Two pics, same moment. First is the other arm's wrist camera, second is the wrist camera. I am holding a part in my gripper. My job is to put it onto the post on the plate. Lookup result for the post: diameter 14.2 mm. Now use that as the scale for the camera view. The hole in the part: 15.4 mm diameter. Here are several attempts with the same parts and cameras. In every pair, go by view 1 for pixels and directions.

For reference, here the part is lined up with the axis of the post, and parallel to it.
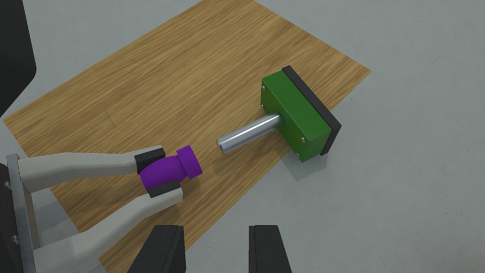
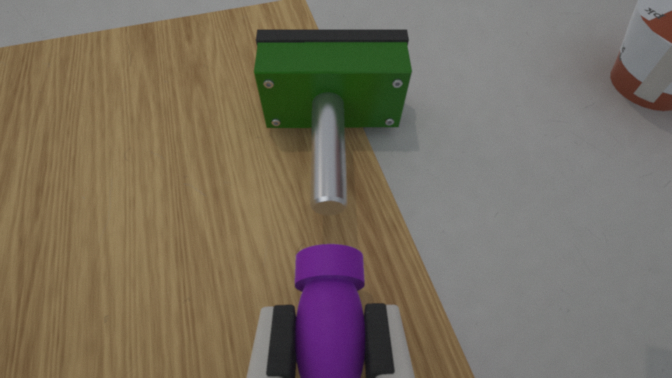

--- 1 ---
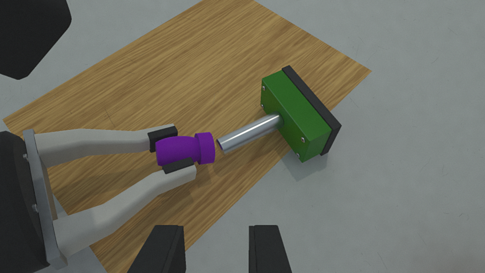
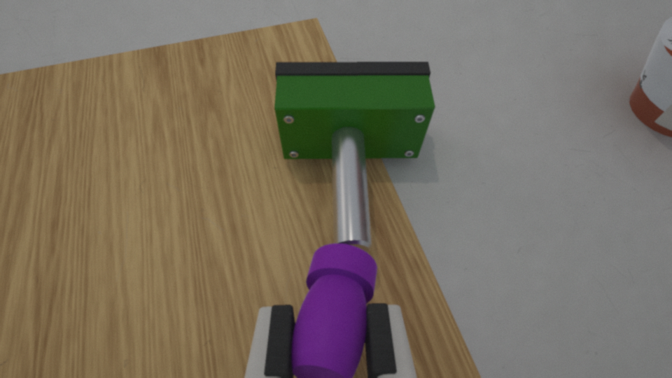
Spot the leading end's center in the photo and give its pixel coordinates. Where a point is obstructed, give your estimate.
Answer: (211, 147)
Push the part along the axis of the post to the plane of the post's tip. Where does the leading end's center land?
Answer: (217, 144)
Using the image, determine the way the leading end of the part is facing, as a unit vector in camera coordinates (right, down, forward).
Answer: [0.93, -0.10, 0.34]

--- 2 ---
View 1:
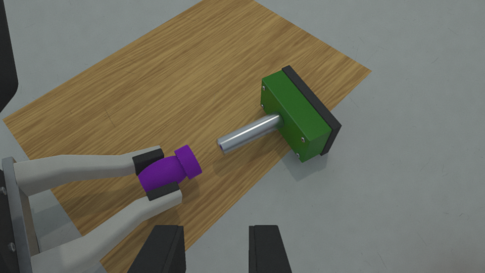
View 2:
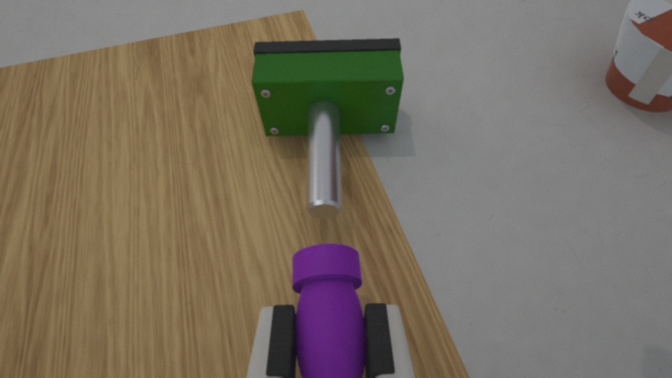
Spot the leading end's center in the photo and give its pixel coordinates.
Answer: (194, 158)
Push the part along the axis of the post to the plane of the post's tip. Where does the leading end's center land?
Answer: (219, 146)
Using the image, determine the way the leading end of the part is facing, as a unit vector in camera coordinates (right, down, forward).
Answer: [0.85, -0.46, 0.26]

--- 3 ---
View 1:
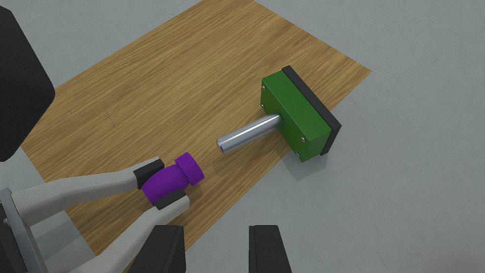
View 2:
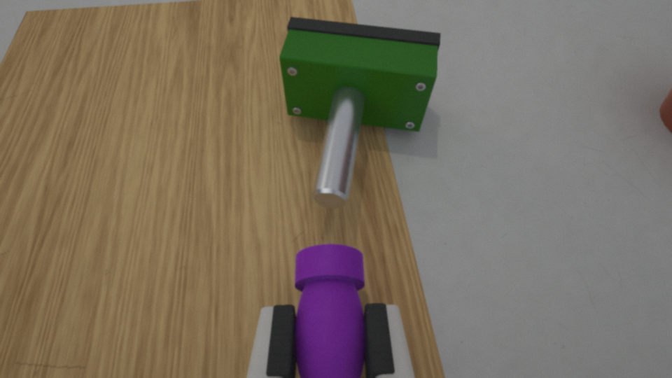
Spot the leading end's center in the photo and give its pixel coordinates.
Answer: (195, 164)
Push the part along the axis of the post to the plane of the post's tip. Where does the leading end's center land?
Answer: (221, 152)
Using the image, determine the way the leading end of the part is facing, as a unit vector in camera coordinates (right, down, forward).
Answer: [0.78, -0.54, 0.31]

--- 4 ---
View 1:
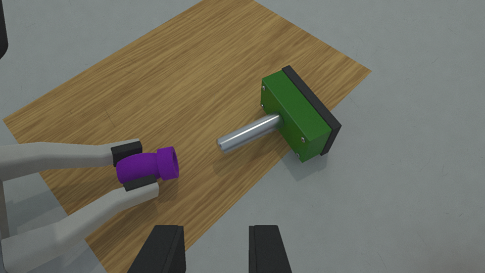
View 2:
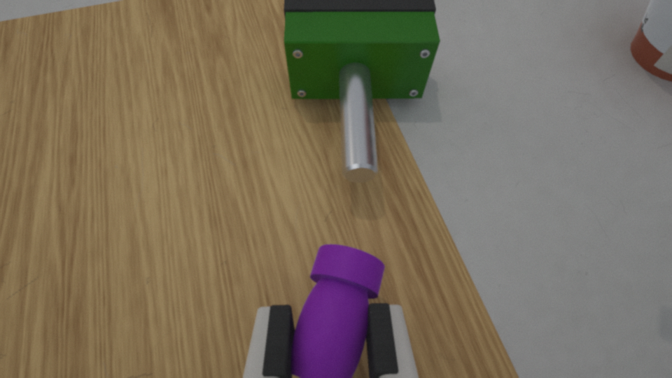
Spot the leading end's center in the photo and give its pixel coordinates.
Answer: (175, 161)
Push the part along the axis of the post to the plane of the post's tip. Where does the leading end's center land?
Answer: (216, 142)
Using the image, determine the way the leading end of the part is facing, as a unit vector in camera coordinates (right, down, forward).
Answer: [0.98, -0.19, 0.07]

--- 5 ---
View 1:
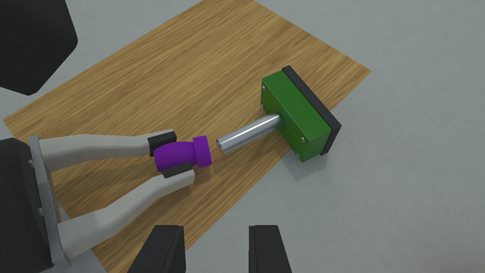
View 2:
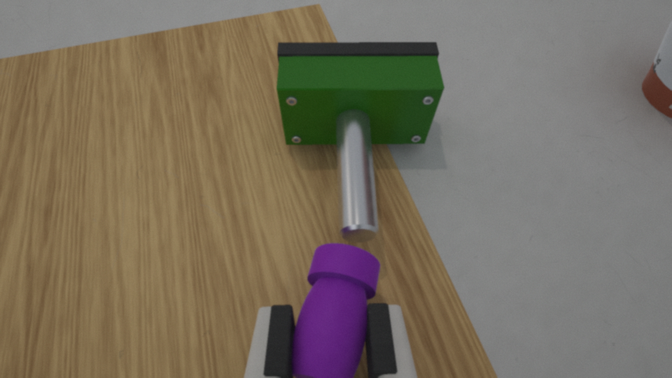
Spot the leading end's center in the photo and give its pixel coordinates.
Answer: (208, 150)
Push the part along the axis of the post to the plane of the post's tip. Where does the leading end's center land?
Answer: (217, 146)
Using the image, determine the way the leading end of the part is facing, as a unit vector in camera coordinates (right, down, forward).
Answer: [0.97, -0.20, 0.16]
